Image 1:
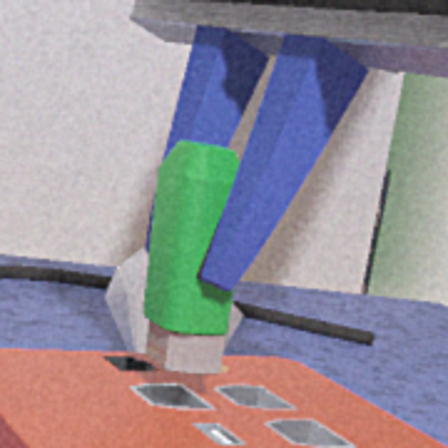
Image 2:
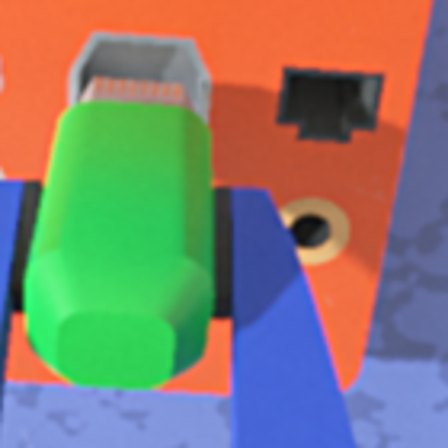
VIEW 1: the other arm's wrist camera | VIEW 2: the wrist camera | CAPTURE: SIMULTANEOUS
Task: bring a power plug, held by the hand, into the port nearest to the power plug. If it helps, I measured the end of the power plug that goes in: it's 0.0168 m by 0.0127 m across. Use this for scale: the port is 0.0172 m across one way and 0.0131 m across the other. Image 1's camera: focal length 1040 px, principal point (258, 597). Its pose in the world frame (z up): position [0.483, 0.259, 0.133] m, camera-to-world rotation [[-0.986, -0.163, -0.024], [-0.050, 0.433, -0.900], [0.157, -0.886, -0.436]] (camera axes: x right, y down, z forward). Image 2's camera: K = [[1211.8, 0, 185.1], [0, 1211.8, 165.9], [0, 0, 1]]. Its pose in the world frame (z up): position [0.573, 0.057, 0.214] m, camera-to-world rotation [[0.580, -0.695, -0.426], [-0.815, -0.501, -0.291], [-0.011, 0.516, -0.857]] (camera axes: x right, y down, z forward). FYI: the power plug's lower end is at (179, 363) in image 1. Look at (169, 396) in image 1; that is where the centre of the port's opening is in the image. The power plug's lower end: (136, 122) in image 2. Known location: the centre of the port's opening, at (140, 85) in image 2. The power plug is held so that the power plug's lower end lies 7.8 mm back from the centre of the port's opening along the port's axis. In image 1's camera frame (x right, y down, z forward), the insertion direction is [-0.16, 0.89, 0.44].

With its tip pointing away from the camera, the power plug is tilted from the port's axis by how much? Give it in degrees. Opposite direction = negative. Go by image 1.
-0.1
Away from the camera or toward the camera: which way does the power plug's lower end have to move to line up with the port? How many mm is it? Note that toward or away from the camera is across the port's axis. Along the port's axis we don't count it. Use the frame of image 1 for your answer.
1 mm toward
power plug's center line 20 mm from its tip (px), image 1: (190, 276)
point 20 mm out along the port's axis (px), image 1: (180, 310)
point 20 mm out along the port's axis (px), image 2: (133, 159)
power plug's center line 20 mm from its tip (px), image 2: (128, 203)
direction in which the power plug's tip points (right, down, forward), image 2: [0.01, -0.52, 0.86]
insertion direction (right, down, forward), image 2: [0.01, -0.52, 0.86]
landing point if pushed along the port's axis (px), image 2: (138, 95)
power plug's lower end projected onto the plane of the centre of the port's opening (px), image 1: (175, 396)
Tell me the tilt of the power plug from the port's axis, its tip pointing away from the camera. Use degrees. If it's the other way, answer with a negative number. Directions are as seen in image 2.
-0.1
